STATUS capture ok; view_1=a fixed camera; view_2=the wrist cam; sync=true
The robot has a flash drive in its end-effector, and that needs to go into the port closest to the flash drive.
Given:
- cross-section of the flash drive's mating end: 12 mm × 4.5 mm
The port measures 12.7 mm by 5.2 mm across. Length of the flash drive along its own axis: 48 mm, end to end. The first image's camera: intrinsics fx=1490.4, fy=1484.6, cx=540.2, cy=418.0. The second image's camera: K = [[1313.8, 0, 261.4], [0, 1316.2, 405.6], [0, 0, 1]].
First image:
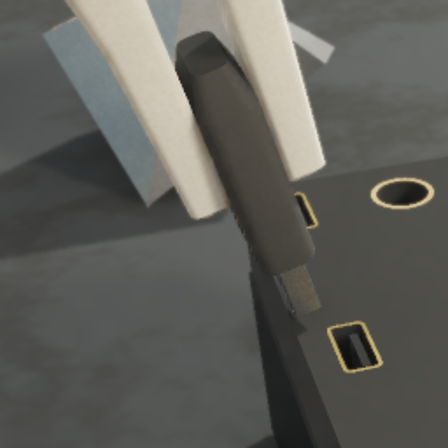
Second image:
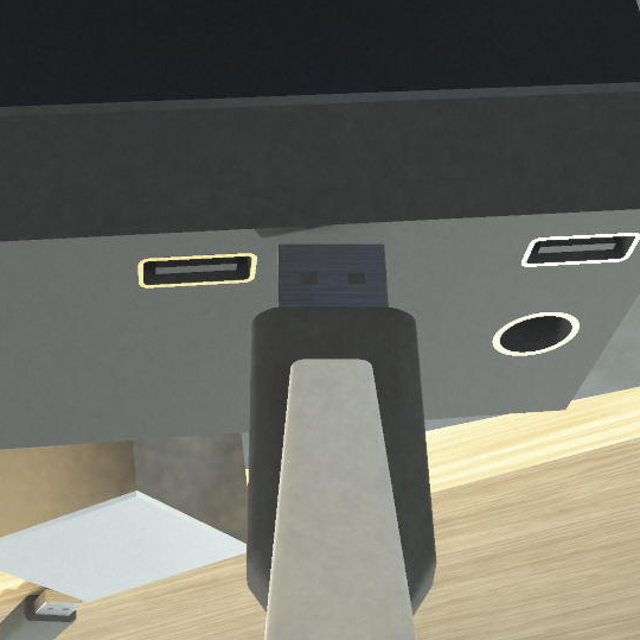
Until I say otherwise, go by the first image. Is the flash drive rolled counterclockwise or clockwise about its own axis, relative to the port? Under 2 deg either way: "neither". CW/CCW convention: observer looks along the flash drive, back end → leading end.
Counterclockwise
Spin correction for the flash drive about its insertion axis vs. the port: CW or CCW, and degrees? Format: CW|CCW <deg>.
CW 4
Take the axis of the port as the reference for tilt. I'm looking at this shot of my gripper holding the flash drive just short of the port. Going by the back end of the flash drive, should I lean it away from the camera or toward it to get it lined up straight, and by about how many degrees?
Away from the camera, 10°
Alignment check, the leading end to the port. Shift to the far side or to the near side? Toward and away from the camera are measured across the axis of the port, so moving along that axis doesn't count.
Near side
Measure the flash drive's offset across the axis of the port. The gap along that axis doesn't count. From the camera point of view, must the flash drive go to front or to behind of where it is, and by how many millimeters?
To front, 14 mm
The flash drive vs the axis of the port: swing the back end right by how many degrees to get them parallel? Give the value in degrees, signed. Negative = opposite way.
+11
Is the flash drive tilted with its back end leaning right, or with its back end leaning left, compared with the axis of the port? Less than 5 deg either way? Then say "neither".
Left
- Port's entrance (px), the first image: (354, 346)
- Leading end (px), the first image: (298, 292)
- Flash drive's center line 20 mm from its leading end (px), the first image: (261, 201)
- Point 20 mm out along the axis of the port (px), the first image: (343, 239)
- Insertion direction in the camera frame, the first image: [0.01, 0.80, 0.61]
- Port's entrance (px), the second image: (197, 270)
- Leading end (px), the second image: (330, 256)
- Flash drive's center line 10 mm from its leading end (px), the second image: (332, 321)
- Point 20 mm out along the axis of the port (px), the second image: (213, 423)
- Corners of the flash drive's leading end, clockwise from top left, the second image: (278, 242), (384, 242), (382, 271), (278, 270)
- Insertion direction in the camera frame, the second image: [-0.11, -0.89, 0.44]
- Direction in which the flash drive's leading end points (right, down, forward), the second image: [0.01, -0.77, 0.63]
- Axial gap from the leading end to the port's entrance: 0.3 cm
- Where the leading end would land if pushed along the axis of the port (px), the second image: (327, 236)
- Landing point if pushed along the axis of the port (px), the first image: (300, 306)
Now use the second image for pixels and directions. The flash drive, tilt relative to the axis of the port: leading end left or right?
Right
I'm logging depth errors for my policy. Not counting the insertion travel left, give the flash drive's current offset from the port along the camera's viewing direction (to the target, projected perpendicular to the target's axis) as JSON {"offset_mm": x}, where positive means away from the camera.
{"offset_mm": -3}
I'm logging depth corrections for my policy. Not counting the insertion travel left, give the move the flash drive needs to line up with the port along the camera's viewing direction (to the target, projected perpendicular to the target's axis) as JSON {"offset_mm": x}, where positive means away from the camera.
{"offset_mm": 3}
